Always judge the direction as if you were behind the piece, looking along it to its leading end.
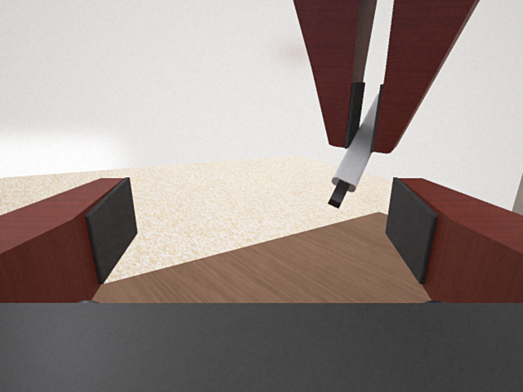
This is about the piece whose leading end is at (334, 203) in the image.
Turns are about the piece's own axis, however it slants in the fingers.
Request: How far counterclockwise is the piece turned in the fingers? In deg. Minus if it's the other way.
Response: +19
